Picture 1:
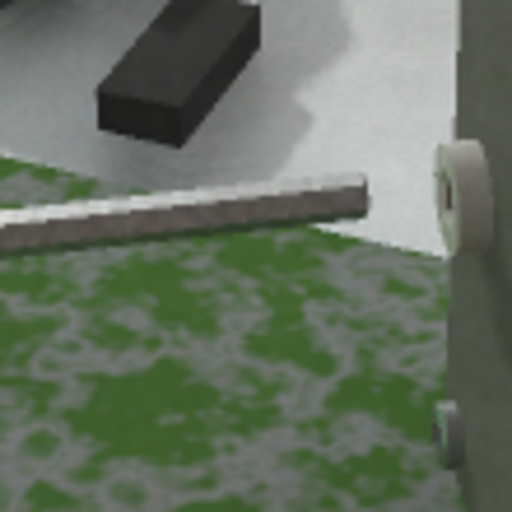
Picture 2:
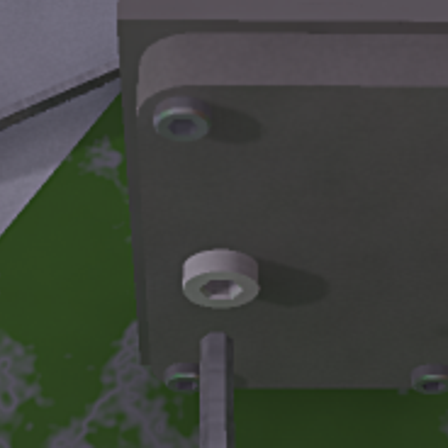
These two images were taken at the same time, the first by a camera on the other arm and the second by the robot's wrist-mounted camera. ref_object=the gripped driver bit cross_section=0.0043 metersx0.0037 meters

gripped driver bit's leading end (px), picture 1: (365, 195)
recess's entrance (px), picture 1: (446, 199)
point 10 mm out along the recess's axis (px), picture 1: (337, 211)
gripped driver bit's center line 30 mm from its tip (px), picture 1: (33, 231)
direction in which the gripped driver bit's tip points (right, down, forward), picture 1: [0.99, -0.11, 0.09]
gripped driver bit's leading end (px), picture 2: (217, 338)
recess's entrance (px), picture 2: (220, 290)
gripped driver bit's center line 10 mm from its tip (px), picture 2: (217, 415)
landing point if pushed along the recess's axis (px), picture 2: (217, 286)
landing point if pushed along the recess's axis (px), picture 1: (445, 186)
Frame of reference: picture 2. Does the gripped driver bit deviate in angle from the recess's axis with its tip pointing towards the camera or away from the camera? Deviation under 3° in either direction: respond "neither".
neither
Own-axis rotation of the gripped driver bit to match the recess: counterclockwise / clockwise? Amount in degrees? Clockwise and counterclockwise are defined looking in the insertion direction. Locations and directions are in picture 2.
Can't tell exactly from this view: somewhere between 17° clockwise and 11° counterclockwise. I'd look again from closer, or from another side.
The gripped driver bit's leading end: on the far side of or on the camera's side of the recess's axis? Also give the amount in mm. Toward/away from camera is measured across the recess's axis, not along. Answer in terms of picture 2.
camera's side, 1.1 mm
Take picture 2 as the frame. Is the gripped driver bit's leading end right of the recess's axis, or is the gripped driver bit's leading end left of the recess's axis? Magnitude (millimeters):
left, 0.5 mm
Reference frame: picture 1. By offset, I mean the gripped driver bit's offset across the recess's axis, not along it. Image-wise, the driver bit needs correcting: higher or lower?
Lower
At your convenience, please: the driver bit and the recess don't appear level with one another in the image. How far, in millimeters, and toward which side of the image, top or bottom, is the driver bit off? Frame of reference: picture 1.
Toward the top, 1.2 mm
